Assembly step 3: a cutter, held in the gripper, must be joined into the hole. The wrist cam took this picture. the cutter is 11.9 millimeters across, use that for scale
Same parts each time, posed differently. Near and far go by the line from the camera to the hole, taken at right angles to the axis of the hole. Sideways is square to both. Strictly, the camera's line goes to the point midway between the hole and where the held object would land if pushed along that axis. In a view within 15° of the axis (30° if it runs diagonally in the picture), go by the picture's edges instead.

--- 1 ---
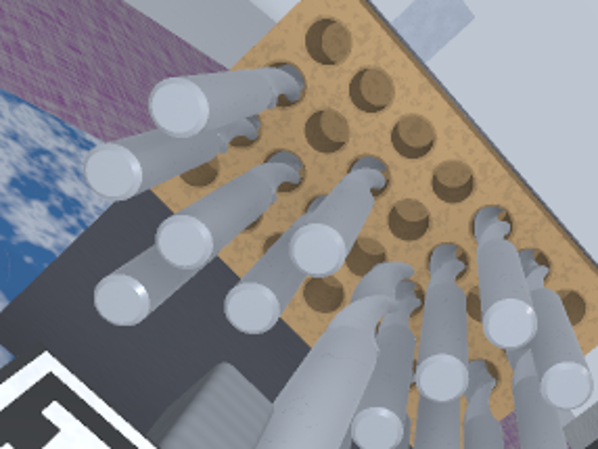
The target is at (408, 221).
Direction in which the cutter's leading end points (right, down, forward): [0.05, -0.21, 0.98]

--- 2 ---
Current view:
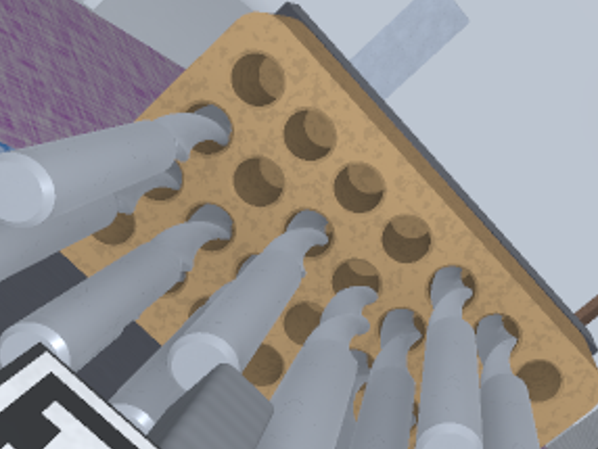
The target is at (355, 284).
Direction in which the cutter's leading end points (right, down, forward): [-0.05, -0.13, 0.99]

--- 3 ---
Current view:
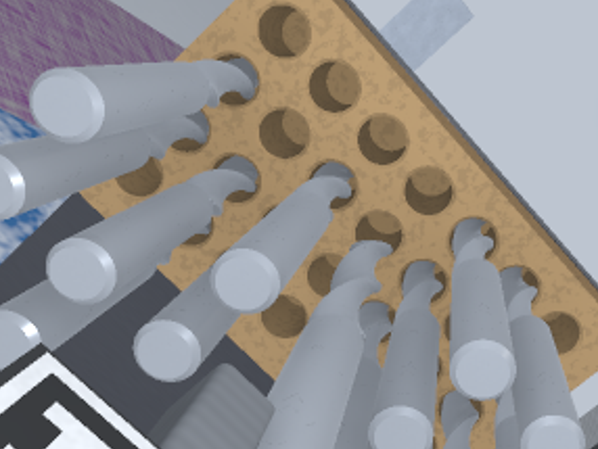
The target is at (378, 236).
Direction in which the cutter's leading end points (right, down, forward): [0.00, -0.26, 0.96]

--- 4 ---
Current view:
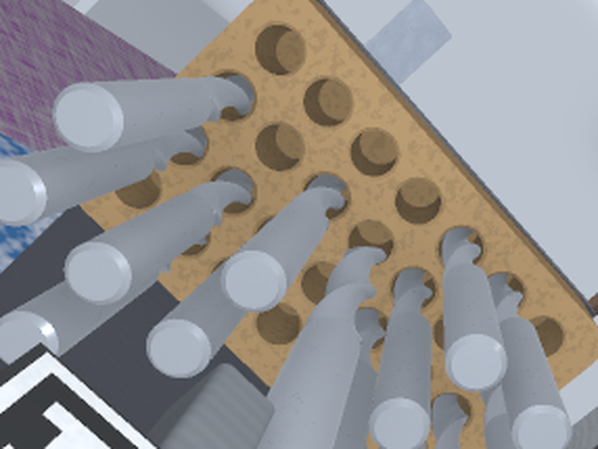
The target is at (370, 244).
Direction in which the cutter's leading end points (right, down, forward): [-0.02, -0.25, 0.97]

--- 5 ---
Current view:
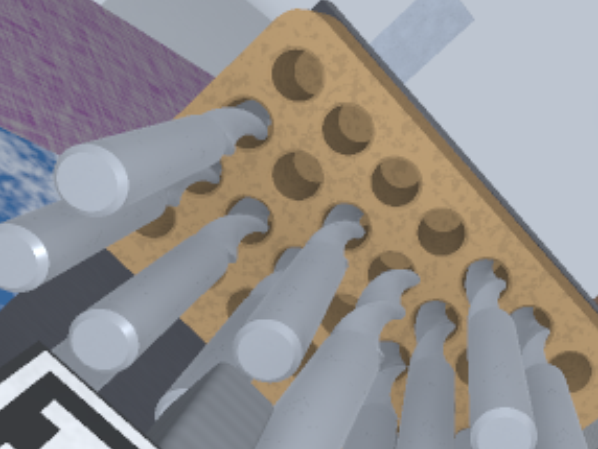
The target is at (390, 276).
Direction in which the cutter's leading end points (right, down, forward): [0.07, -0.19, 0.98]

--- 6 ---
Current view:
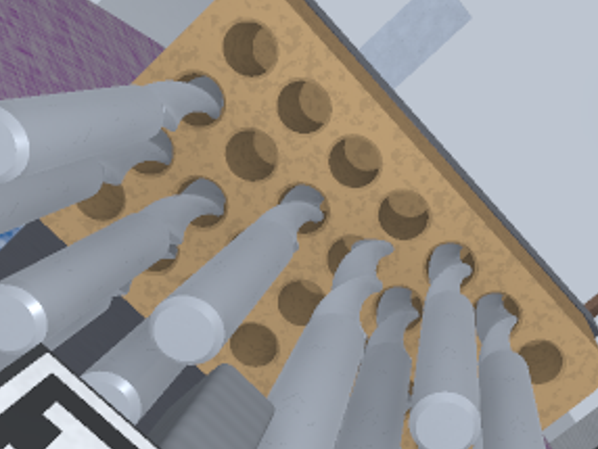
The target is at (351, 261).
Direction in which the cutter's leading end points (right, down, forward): [0.00, -0.27, 0.96]

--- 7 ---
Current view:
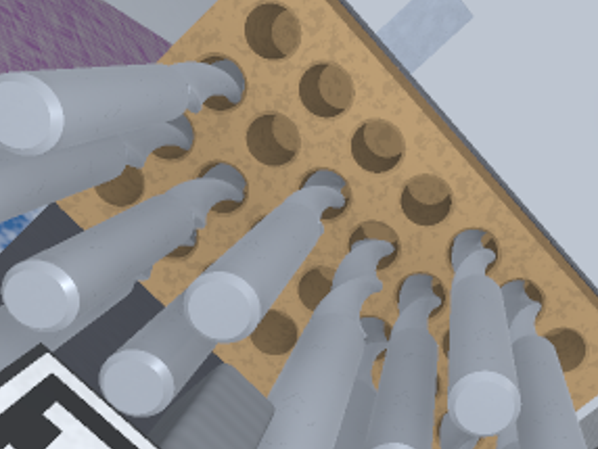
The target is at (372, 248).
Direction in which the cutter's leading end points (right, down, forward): [0.00, -0.27, 0.96]

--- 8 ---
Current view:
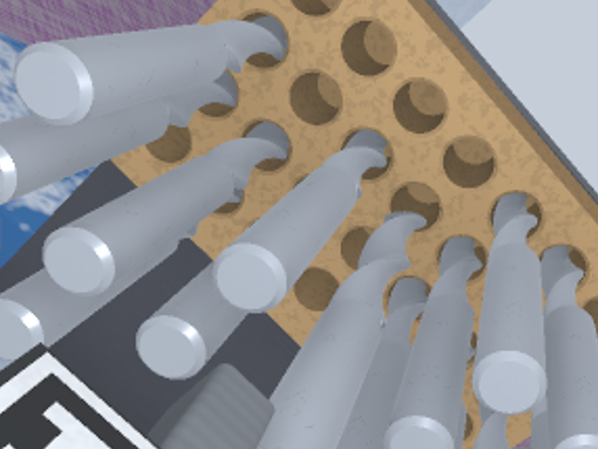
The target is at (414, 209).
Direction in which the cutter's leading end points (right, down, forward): [0.09, -0.34, 0.93]
